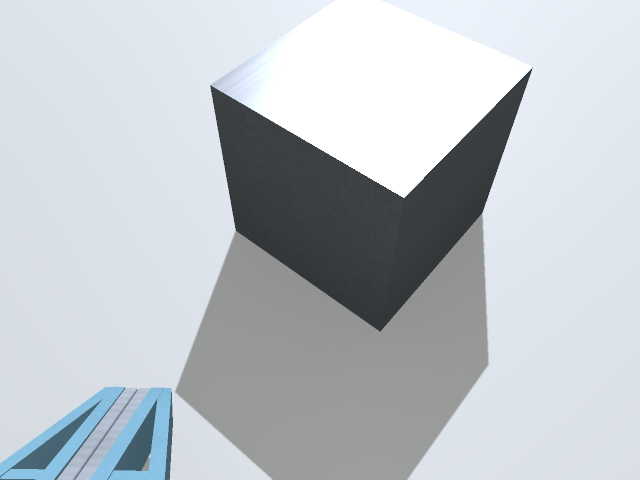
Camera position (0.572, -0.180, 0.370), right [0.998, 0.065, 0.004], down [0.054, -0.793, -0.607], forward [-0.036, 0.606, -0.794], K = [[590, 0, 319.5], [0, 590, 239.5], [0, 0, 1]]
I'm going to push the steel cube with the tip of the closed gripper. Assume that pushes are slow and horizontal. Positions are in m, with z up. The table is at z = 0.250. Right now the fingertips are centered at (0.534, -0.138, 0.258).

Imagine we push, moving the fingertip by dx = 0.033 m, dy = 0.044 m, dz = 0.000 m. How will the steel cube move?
It slides along with almost no turn.

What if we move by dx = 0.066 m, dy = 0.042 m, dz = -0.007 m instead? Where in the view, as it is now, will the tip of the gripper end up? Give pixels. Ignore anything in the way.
(454, 268)

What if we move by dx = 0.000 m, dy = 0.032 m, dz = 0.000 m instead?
(174, 271)
